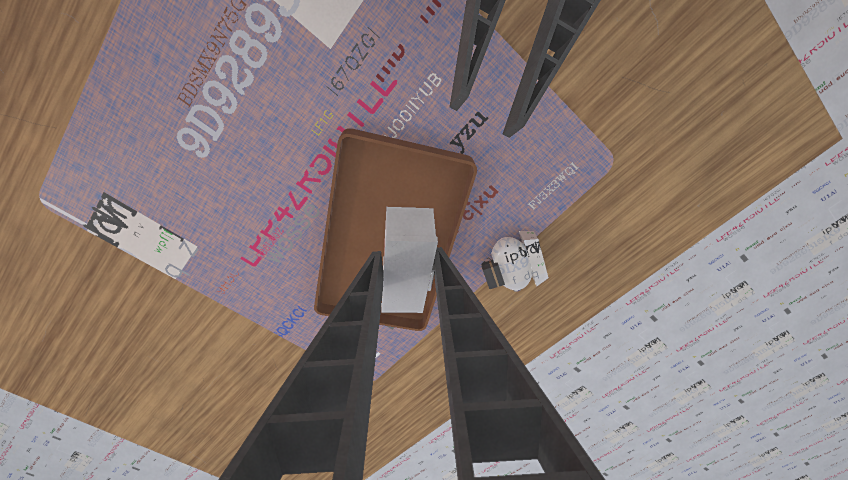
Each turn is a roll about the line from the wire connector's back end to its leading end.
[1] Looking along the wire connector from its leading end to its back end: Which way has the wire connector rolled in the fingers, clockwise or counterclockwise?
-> counterclockwise
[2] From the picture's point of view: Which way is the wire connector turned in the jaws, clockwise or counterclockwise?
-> clockwise
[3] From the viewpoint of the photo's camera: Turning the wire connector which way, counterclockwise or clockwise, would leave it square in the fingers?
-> counterclockwise
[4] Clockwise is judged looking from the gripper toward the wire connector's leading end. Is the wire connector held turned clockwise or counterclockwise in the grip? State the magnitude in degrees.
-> clockwise, 8°
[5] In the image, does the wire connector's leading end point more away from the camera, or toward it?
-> away
